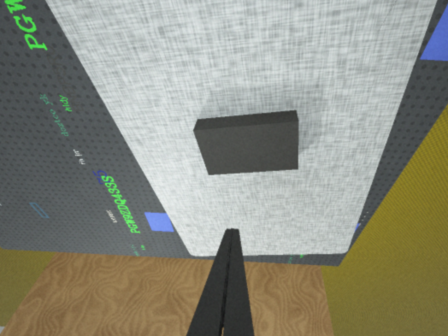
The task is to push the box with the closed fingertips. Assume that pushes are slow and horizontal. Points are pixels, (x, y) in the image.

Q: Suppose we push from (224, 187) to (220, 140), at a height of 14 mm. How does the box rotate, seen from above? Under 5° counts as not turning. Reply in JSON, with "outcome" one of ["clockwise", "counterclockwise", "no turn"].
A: {"outcome": "clockwise"}
